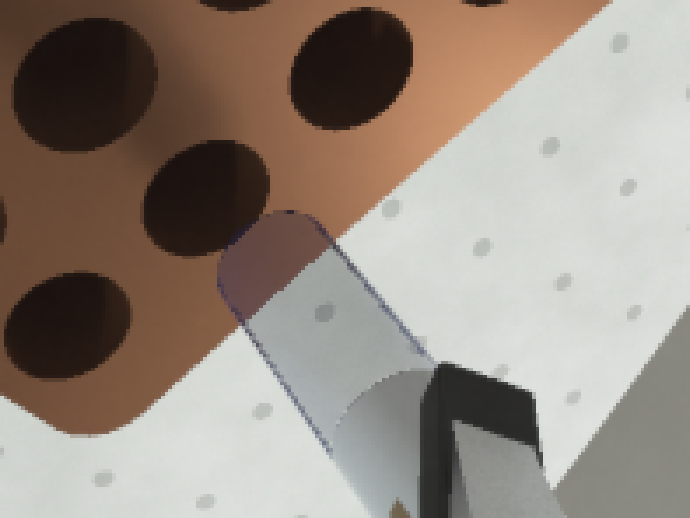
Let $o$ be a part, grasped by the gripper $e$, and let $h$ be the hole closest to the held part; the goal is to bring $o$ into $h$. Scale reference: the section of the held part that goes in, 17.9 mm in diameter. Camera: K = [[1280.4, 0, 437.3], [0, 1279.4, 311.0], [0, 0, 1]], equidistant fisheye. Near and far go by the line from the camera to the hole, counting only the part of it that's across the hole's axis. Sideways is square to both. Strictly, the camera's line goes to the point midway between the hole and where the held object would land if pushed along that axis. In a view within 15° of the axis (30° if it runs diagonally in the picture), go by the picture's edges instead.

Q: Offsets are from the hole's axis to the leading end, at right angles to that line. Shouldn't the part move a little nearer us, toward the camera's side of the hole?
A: Yes

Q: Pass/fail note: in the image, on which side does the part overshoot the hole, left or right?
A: Right

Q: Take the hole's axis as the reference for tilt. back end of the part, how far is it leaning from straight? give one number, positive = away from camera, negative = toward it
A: -3°

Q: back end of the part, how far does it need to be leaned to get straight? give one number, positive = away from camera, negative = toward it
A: +3°

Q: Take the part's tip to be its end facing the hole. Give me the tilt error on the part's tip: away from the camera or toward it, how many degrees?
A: Away from the camera, 3°
